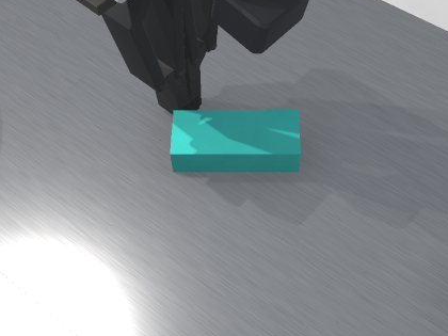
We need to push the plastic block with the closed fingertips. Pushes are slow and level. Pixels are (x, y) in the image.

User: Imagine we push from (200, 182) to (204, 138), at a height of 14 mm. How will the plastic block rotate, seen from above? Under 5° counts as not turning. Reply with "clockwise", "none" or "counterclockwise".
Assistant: clockwise
